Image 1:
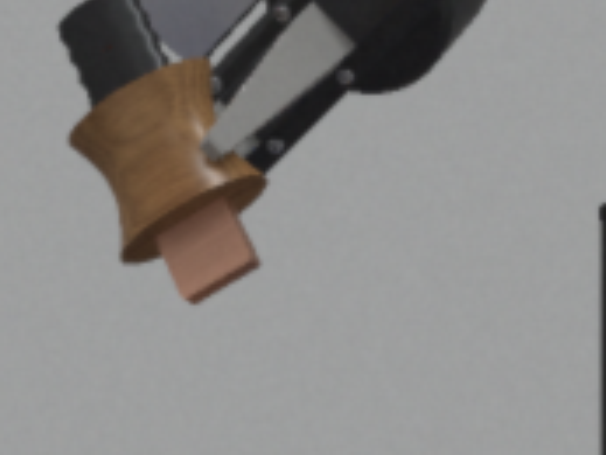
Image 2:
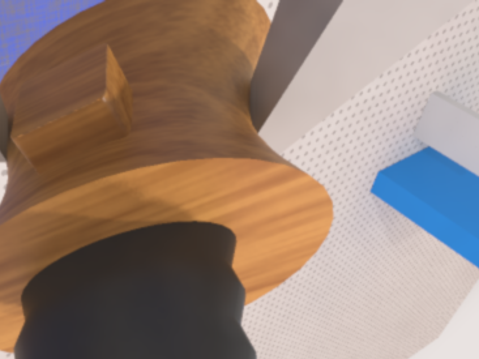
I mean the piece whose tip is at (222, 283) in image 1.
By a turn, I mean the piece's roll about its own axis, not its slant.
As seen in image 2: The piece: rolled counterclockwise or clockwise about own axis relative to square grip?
counterclockwise
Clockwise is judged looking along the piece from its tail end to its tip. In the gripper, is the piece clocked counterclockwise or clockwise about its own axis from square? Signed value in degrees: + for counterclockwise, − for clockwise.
27
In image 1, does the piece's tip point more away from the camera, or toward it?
toward
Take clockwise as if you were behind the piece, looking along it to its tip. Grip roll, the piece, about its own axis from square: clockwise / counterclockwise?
counterclockwise
